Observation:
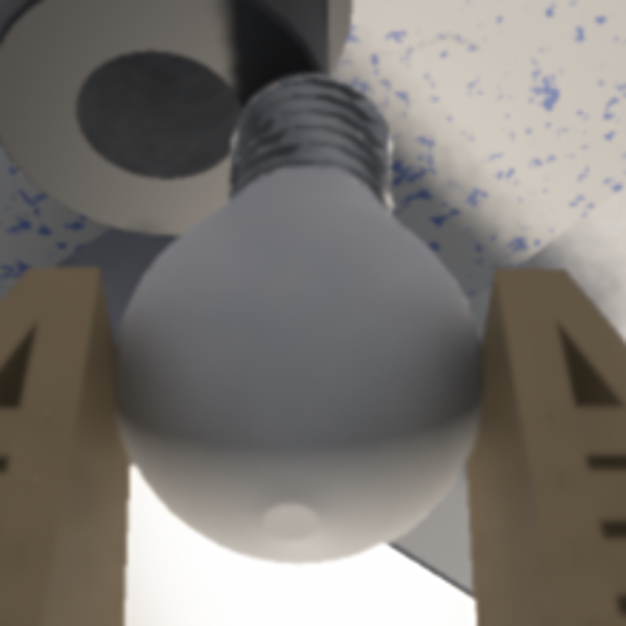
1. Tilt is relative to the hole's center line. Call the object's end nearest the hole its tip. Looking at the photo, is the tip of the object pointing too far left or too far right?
It's pointing too far right.
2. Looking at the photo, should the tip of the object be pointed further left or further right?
It should be pointed further left.
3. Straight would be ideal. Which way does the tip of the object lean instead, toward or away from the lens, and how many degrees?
Away from the lens, 9°
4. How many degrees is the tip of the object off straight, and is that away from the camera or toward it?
9°, away from the camera
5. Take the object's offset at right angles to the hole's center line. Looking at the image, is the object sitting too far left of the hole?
No
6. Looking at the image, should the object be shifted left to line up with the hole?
Yes
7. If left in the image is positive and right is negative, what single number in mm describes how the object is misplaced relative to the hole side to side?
-11 mm
